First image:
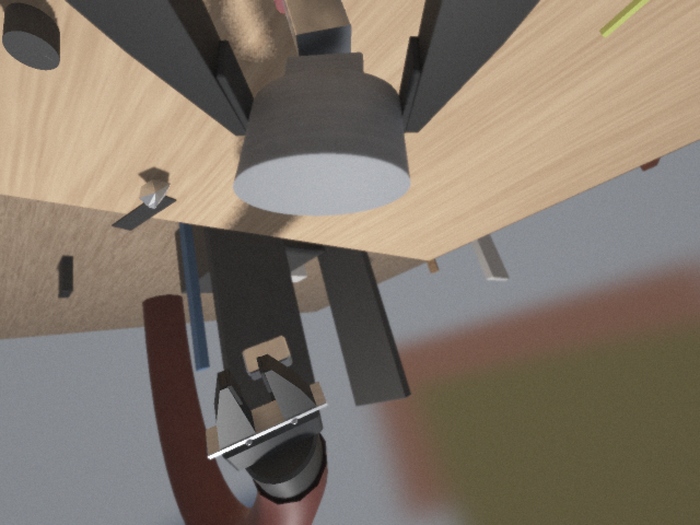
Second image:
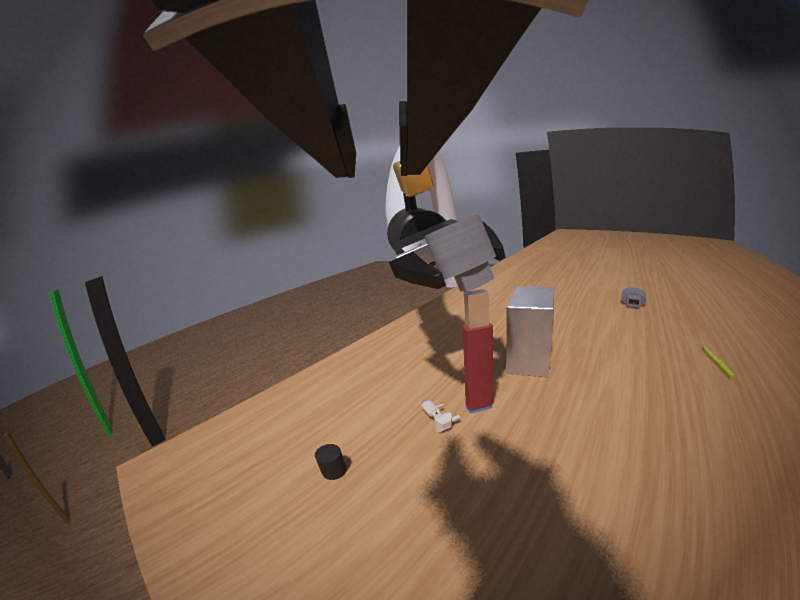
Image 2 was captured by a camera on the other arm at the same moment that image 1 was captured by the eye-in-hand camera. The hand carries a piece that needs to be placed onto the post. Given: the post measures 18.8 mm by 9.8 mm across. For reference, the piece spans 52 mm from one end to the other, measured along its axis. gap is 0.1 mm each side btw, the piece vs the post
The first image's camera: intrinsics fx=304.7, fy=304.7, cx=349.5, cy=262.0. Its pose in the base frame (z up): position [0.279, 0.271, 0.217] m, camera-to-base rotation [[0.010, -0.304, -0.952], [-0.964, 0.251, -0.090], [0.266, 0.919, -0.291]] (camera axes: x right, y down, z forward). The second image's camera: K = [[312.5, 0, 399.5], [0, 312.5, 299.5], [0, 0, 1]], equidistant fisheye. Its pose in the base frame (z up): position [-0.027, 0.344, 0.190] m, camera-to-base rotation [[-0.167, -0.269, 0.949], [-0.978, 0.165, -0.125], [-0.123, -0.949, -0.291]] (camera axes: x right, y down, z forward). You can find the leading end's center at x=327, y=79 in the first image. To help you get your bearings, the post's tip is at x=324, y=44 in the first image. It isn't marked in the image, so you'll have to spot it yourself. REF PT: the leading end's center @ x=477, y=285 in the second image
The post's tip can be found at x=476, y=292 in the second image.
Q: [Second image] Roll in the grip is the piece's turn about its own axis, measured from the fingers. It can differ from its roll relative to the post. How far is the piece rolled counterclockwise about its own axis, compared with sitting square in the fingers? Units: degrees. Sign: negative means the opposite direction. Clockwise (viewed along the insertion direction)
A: +2

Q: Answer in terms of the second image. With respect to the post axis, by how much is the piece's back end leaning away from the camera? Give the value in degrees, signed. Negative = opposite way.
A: +5

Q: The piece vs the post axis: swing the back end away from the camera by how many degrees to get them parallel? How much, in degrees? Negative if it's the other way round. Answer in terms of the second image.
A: -5

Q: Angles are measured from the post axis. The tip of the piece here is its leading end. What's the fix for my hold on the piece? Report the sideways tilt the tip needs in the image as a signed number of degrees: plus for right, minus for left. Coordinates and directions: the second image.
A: -18°

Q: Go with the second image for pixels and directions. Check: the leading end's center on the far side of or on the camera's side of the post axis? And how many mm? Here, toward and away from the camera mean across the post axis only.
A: 7 mm to the camera's side

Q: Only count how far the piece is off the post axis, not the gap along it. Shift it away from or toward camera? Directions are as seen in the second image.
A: Away

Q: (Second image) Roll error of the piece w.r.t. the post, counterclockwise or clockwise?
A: counterclockwise
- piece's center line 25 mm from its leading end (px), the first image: x=324, y=125
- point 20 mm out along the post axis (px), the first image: x=339, y=88
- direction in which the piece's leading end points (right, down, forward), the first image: [0.00, -0.87, 0.49]
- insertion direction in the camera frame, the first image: [-0.27, -0.92, 0.29]
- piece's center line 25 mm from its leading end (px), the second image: x=465, y=256
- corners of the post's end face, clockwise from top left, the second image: x=463, y=292, x=483, y=288, x=488, y=291, x=467, y=295
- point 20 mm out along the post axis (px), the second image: x=474, y=268
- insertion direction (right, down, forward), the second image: [0.12, 0.95, 0.29]
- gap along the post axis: 8 mm
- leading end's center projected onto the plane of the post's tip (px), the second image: x=477, y=294
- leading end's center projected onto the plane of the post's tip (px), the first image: x=322, y=64

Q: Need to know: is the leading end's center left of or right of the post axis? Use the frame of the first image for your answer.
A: left

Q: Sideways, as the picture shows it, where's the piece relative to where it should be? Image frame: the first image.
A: Too far left
